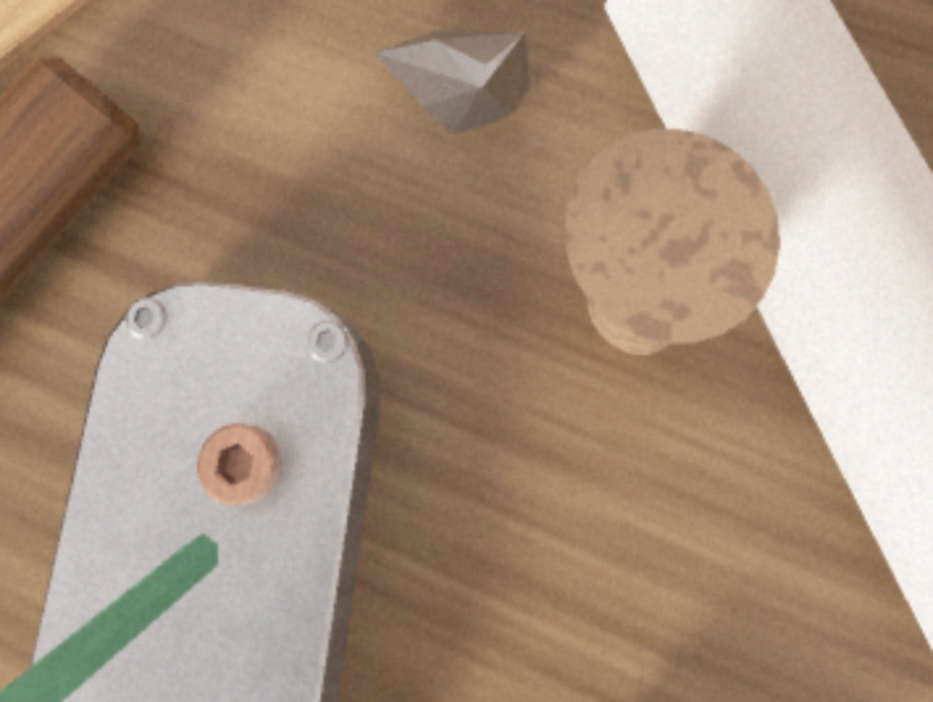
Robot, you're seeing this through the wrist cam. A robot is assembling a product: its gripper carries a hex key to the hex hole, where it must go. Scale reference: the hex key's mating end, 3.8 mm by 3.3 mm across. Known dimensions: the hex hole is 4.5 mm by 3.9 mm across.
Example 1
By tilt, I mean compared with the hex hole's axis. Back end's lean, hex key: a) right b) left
b
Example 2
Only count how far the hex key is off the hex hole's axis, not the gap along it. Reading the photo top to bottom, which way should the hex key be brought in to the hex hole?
Toward the top
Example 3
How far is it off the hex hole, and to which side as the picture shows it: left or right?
3.0 mm to the right
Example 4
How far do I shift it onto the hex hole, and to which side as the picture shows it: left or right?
3.0 mm to the left
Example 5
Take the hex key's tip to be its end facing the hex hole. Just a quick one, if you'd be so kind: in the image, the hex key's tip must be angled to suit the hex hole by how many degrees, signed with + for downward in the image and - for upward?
+15°
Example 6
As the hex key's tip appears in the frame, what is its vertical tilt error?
Tip tilted up
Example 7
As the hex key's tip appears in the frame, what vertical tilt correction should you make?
Tip tilted down
